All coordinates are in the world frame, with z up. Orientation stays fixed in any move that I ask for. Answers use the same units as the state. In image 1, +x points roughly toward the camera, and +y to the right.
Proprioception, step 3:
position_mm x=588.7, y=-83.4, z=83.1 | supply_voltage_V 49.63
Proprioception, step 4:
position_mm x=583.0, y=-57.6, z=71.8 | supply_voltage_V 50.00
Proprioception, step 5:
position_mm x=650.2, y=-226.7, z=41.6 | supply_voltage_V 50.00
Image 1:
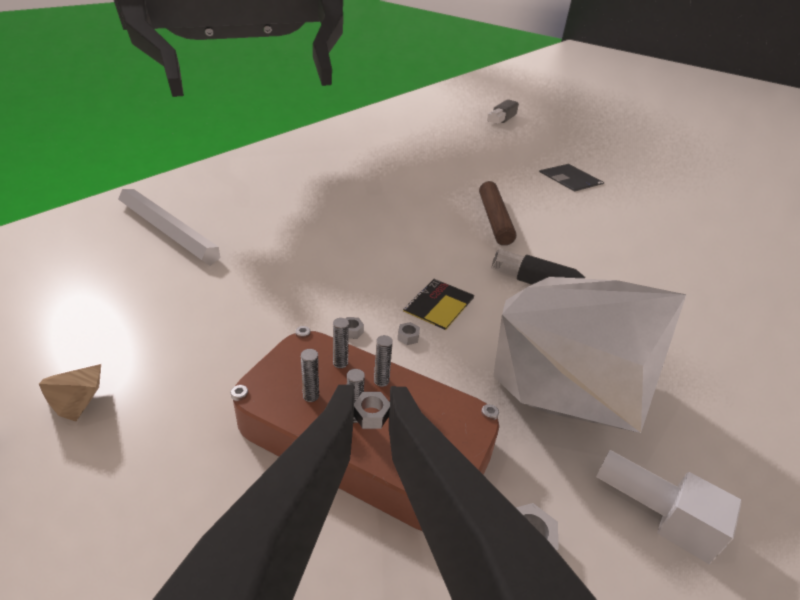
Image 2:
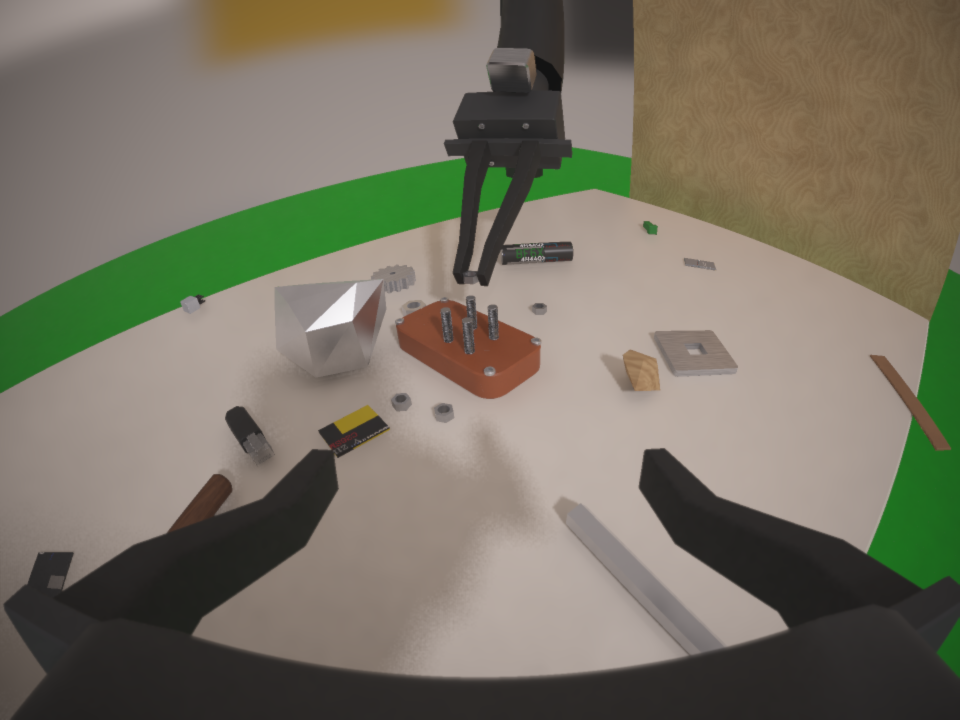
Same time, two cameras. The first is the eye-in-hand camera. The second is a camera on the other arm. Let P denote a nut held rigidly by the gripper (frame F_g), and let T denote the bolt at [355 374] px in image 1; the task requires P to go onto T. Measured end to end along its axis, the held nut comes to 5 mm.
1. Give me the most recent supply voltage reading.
50.00 V
